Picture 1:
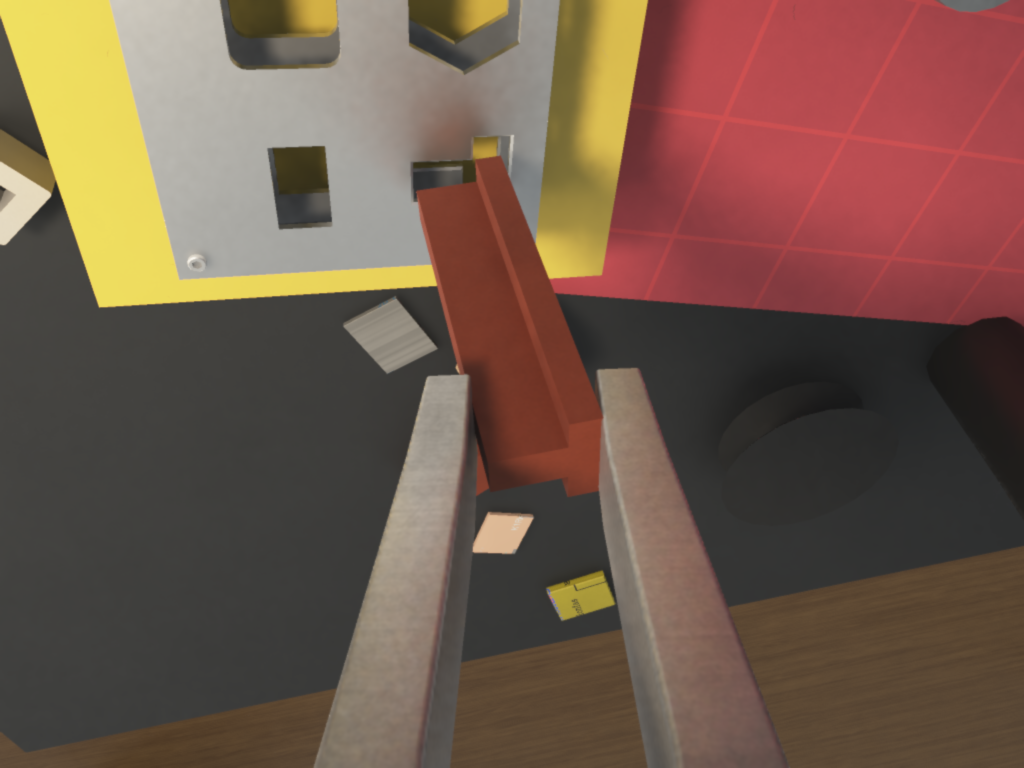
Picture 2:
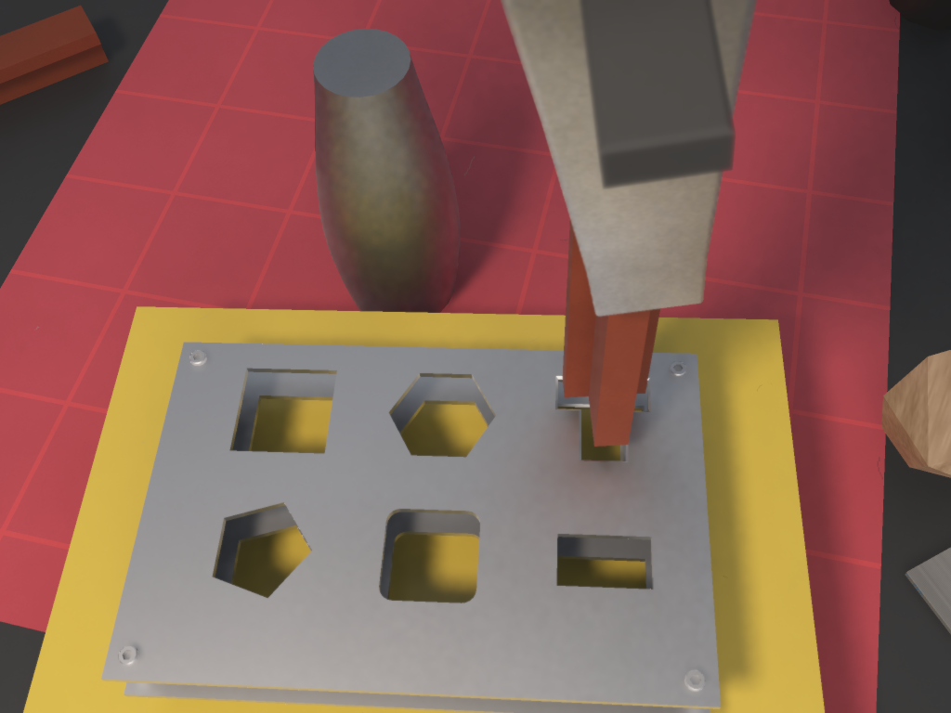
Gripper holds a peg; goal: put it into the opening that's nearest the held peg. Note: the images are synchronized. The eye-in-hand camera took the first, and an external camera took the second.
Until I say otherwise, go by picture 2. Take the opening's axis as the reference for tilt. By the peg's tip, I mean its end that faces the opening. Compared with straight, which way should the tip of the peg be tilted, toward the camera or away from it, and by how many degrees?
Away from the camera, 2°

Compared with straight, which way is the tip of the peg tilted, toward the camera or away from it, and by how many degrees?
Toward the camera, 2°

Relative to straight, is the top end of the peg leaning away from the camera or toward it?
It leans 2 degrees away from the camera.

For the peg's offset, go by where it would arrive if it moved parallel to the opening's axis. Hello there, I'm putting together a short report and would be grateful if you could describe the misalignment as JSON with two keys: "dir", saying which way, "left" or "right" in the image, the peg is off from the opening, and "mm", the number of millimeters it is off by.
{"dir": "right", "mm": 0.6}

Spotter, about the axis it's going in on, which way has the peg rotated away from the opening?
Counterclockwise

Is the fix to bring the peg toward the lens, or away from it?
Away from the lens, 1.0 mm.
